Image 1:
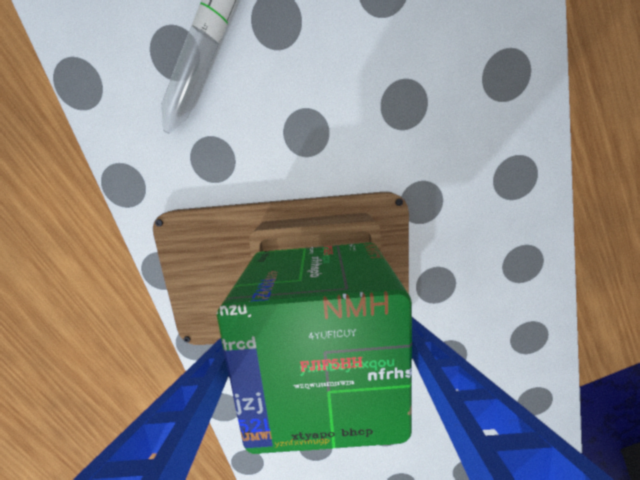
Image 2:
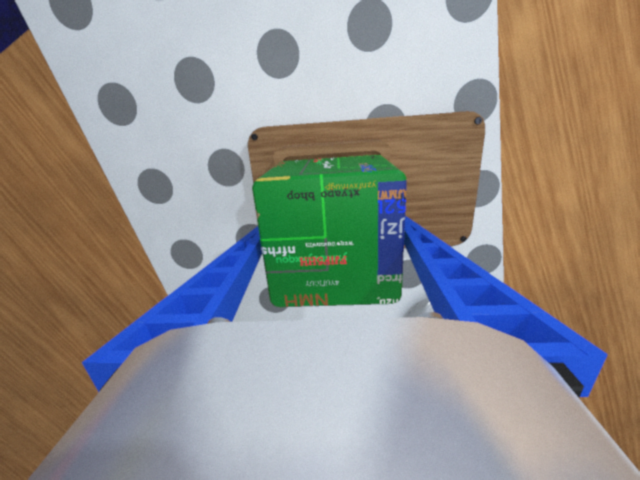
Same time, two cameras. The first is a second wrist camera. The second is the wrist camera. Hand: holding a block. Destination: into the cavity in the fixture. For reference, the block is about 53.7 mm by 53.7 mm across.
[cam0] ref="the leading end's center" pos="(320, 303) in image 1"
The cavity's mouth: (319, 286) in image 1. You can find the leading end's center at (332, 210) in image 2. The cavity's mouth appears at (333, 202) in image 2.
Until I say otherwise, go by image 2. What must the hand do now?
It's lined up and straight, so push it straight in.
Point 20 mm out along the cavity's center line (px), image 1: (319, 306)
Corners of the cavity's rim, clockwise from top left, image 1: (257, 239), (371, 230), (375, 330), (272, 337)
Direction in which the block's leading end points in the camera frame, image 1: [0.00, -0.27, 0.96]
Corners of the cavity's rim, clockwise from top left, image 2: (281, 156), (381, 150), (380, 243), (291, 247)
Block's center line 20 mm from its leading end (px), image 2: (332, 222)
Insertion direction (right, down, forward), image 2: [0.05, -0.38, 0.92]
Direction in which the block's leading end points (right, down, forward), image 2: [0.05, -0.38, 0.92]
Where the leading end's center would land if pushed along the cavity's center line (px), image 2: (333, 202)
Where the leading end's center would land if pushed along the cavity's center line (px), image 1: (319, 287)
